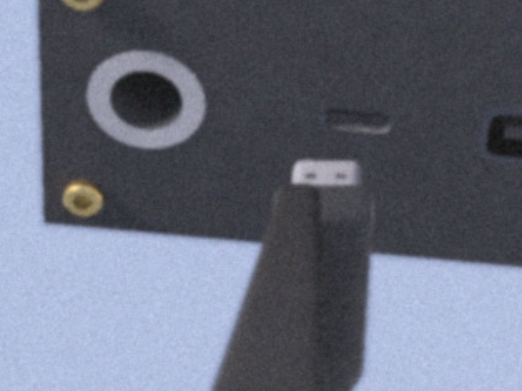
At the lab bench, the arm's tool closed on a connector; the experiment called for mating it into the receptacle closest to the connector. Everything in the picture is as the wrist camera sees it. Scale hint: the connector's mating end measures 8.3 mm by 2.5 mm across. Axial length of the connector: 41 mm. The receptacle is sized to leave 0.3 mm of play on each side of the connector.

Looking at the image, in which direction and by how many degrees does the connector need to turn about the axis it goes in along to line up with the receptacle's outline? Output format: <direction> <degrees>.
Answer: clockwise 6.8
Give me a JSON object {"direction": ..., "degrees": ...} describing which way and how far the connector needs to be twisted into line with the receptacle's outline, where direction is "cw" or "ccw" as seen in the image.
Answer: {"direction": "cw", "degrees": 6.8}
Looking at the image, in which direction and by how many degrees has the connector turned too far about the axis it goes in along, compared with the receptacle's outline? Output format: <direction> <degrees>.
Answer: counterclockwise 6.8
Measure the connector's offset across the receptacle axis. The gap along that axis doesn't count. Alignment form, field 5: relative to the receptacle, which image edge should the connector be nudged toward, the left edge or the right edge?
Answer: Right edge
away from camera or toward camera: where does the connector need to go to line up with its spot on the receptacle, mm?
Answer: toward camera, 1.9 mm
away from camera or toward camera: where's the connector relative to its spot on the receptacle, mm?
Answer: away from camera, 1.9 mm
